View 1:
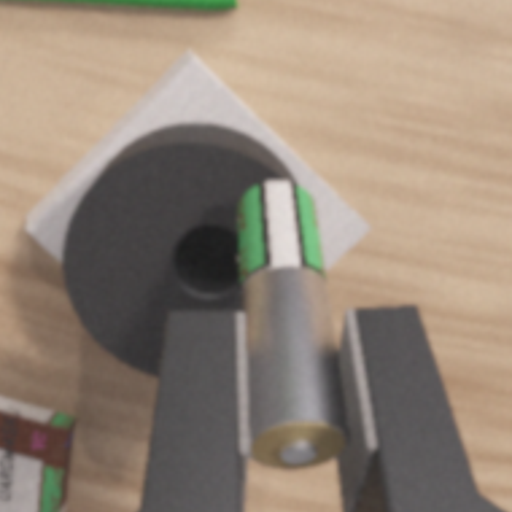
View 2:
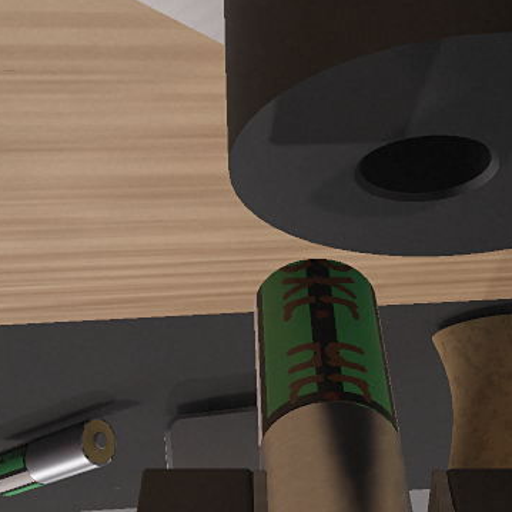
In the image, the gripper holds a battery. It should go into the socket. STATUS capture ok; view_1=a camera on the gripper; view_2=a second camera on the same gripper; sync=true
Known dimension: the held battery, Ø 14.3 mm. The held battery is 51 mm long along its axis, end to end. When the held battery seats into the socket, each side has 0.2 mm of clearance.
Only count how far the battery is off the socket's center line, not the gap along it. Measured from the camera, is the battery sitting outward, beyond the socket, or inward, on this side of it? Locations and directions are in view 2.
Outward

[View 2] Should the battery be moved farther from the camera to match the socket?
No

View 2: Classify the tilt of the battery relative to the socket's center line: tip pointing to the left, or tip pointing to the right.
Left

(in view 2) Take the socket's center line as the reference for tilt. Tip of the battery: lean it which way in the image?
Right

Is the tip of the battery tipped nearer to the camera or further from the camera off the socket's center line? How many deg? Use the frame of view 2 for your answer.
27° further

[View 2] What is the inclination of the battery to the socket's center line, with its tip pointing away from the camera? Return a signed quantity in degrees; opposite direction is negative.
27
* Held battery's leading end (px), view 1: (276, 209)
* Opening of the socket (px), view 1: (210, 262)
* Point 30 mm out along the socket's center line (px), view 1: (205, 322)
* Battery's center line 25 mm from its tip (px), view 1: (286, 313)
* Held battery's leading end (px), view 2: (315, 304)
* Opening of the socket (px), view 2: (426, 170)
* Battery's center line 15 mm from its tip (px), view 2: (325, 405)
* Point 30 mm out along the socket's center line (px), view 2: (465, 451)
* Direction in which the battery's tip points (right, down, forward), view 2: [0.00, -0.45, 0.90]
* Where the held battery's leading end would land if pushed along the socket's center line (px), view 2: (309, 223)
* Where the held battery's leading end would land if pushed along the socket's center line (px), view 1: (273, 195)
